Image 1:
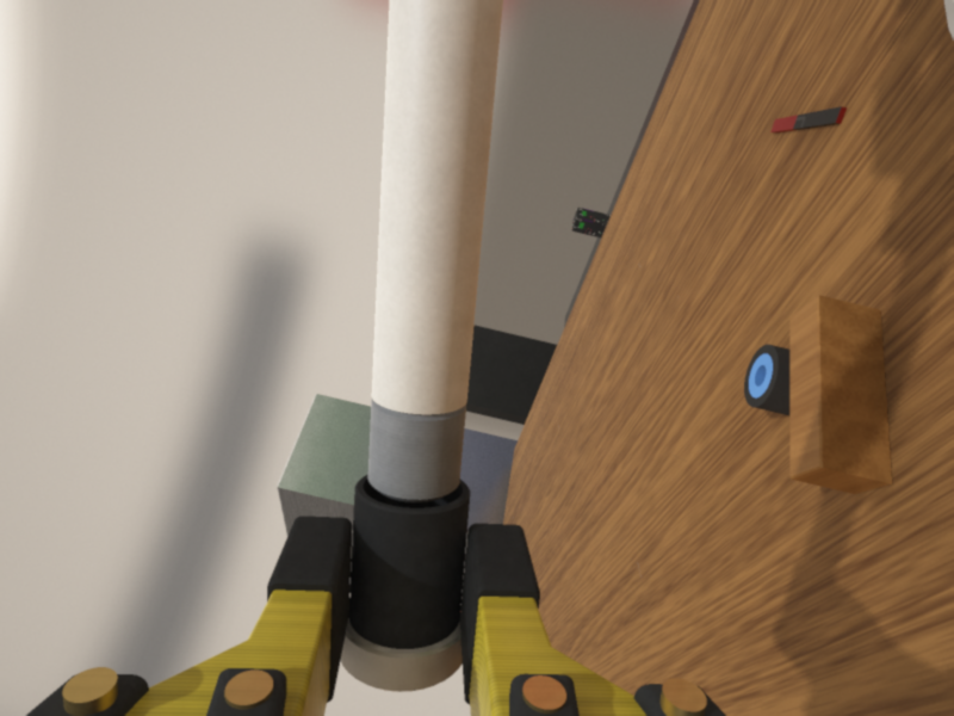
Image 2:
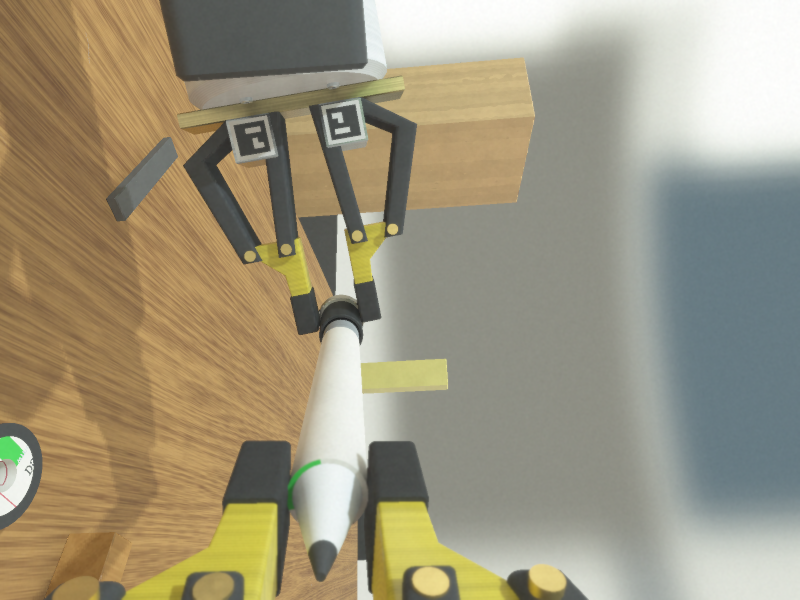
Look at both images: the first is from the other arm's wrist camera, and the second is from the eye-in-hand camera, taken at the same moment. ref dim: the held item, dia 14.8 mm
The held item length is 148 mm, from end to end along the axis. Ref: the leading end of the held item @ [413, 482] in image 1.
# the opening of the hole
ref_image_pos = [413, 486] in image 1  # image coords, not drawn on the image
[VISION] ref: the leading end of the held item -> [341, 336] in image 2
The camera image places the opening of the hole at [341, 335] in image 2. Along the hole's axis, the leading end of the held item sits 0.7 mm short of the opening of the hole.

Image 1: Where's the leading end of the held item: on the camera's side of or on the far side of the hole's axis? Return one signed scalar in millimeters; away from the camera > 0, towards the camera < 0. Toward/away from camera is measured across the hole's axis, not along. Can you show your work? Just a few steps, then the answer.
Image 1: leading end at [413, 482], hole at [413, 486]
Image 2: leading end at [341, 336], hole at [341, 335]
Let g be the gap along the axis, d the offset away from image 1's camera, and s the offset to the right in image 1
s ≈ 0.0 mm
In image 1 it looks 0.7 mm out along the axis: 0.92 g + 0.39 d = 0.7
In image 2 it looks 0.3 mm out along the axis: 0.31 g + 0.93 d + 0.19 s = 0.3
Solving: g = 0.7 mm, d = 0.1 mm
Answer: 0.1
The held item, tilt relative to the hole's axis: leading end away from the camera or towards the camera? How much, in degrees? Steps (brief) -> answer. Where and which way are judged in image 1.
If it were straight, the held item would be seen about 67° from end-on
It's seen about 62° from end-on
Its rear end leans 67 - 62 = 5° towards the camera, so its leading end points away from the camera
Answer: Away, 5 degrees
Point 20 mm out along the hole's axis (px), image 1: [421, 366]
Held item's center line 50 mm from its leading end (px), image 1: [435, 160]
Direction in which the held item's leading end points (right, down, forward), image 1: [-0.09, 0.96, 0.27]
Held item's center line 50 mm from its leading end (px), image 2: [338, 371]
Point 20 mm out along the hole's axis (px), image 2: [341, 351]
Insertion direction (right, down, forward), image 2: [-0.11, -0.25, 0.96]
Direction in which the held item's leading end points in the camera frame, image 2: [-0.09, -0.16, 0.98]
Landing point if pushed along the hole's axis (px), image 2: [341, 335]
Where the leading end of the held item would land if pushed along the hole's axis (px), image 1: [413, 486]
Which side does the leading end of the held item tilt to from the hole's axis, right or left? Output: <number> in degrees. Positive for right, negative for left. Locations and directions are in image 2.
1
